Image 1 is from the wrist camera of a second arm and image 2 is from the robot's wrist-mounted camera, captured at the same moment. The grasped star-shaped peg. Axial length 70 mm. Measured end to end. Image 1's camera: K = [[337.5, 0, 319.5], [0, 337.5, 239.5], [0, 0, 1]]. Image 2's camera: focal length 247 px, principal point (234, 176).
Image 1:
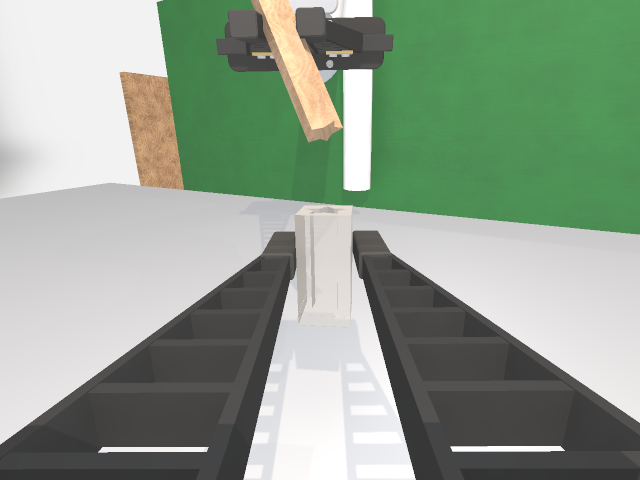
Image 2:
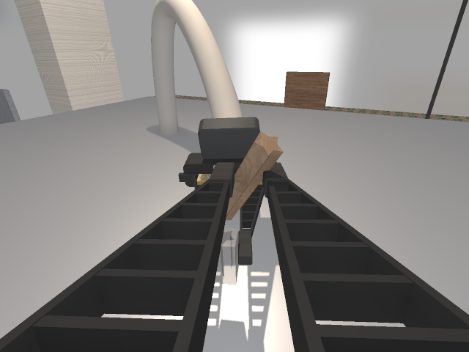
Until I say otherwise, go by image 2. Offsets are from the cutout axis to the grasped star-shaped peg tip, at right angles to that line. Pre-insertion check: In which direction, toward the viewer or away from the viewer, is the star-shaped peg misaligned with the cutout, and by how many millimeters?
Toward the viewer, 8 mm

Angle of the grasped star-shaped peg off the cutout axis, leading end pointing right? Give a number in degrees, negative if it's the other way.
-17.9

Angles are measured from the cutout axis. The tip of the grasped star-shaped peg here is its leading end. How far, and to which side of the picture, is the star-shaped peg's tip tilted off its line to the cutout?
17.9° to the left

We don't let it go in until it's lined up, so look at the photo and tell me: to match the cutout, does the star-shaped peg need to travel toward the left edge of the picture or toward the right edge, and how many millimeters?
Toward the right edge, 1 mm

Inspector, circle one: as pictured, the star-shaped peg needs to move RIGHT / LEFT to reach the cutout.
Right

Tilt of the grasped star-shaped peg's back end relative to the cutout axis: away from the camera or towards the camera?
Towards

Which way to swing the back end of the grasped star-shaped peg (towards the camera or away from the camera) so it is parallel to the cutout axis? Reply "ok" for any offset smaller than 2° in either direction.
Away
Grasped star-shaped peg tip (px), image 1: (325, 132)
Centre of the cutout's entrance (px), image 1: (325, 210)
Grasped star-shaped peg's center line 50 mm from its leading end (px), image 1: (276, 16)
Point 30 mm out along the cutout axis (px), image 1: (324, 117)
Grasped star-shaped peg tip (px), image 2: (221, 214)
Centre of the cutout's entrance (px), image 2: (224, 236)
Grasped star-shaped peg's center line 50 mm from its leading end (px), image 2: (251, 170)
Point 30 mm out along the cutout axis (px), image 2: (222, 201)
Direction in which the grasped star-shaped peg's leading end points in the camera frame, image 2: [-0.32, 0.54, 0.77]
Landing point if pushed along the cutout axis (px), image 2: (223, 244)
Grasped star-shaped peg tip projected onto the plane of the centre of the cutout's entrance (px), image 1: (325, 206)

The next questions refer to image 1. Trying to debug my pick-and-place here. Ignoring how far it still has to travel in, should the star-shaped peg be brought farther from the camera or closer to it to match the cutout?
Closer

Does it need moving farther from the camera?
No.
